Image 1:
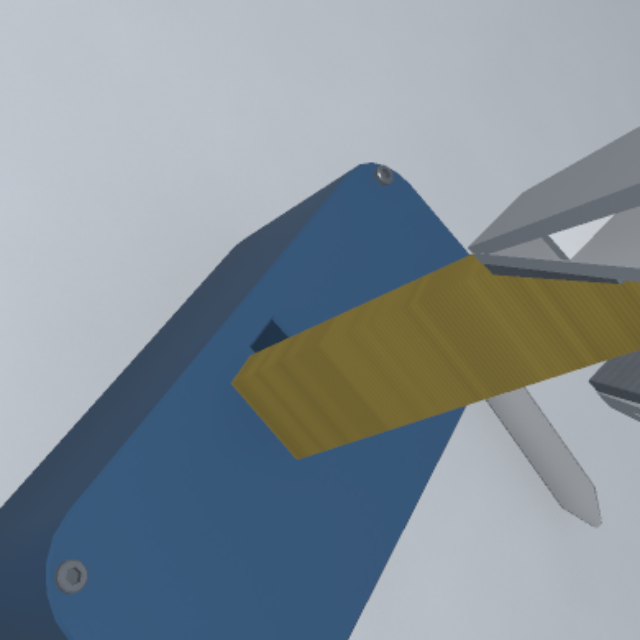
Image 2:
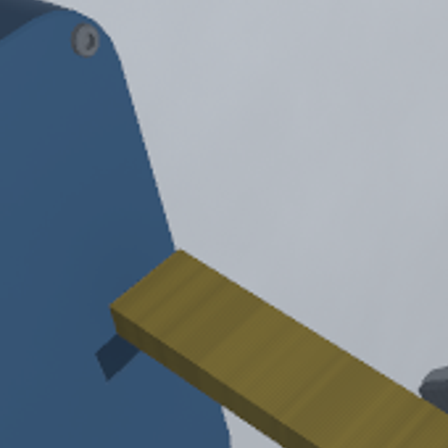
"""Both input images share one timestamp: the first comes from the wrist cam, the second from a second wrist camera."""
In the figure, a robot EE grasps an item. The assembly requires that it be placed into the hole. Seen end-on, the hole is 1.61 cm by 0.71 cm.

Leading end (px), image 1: [272, 407]
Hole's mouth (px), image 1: [295, 368]
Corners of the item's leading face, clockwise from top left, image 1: [249, 355], [312, 430], [295, 460], [229, 383]
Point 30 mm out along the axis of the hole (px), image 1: [425, 314]
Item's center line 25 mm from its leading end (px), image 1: [399, 358]
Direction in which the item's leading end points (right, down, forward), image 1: [-0.65, 0.38, 0.66]
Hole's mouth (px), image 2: [135, 338]
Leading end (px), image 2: [147, 290]
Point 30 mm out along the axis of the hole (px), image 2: [273, 408]
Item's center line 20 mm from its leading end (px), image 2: [242, 352]
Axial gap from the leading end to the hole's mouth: 0.58 cm
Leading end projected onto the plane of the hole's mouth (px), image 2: [121, 277]
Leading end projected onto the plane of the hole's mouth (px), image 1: [250, 415]
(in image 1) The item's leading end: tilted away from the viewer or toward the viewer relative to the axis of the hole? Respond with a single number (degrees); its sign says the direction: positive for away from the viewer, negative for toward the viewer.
-8
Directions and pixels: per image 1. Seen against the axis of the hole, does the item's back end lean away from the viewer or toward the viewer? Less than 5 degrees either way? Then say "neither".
Away
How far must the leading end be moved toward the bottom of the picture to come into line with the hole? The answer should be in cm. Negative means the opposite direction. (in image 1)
-0.43
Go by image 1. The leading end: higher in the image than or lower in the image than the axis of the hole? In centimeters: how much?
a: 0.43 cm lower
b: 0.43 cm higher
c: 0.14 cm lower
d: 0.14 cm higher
a
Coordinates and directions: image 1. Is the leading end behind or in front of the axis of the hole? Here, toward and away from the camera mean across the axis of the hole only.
In front
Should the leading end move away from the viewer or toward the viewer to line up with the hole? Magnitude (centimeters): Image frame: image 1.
Away, 1.19 cm
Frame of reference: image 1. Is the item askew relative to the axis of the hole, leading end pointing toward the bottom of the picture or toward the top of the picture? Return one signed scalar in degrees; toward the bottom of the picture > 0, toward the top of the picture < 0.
0
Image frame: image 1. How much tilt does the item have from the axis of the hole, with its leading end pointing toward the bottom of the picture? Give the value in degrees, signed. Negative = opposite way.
0
